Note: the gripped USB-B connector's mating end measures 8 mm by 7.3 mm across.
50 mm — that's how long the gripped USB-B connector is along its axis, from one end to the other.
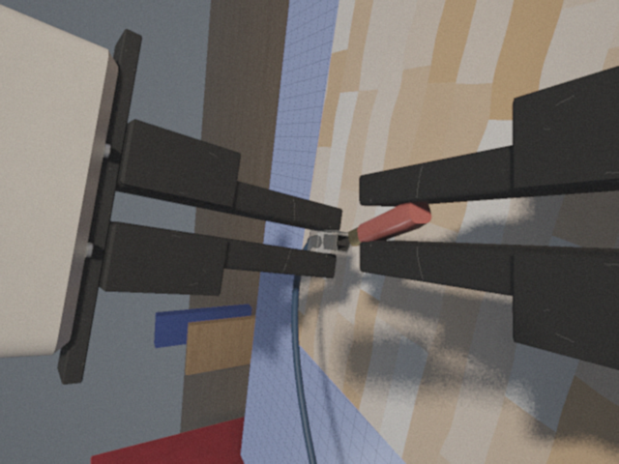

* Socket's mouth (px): (343, 243)
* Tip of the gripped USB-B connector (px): (355, 238)
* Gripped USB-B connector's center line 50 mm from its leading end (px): (420, 212)
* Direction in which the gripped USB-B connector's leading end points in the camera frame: [-0.35, 0.21, 0.91]
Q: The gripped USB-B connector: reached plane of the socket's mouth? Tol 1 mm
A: No
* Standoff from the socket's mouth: 1.18 cm
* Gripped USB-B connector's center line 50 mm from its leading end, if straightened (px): (445, 243)
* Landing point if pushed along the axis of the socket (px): (340, 238)
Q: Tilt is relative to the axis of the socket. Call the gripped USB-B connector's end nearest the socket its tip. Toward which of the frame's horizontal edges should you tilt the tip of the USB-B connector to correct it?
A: Toward the top edge
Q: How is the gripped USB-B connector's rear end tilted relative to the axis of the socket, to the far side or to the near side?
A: Near side
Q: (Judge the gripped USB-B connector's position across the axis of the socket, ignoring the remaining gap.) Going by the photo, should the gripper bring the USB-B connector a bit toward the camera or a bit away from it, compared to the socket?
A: A bit away from the camera, 1.9 mm.
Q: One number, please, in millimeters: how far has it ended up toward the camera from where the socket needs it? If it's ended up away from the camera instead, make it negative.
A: +1.9 mm
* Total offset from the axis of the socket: 0.32 cm
